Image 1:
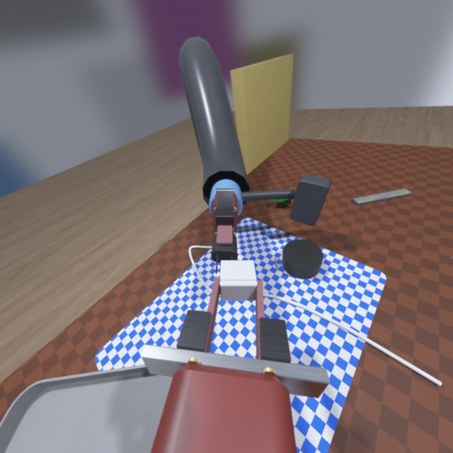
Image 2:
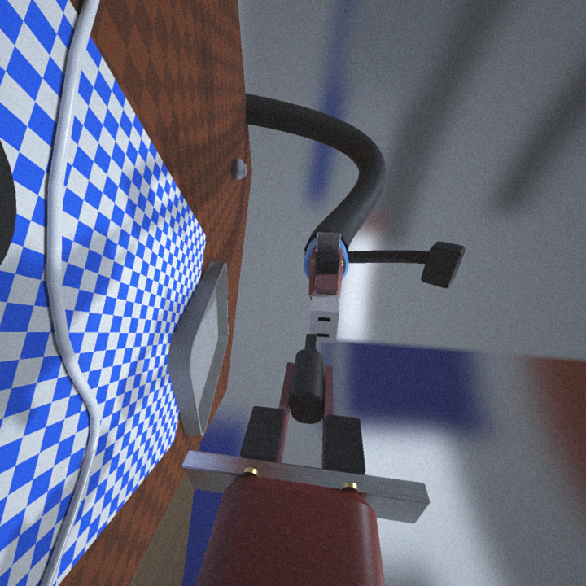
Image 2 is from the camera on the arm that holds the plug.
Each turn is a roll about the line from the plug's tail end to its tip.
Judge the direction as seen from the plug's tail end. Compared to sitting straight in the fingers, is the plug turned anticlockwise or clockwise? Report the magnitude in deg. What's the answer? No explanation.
anticlockwise, 5 degrees
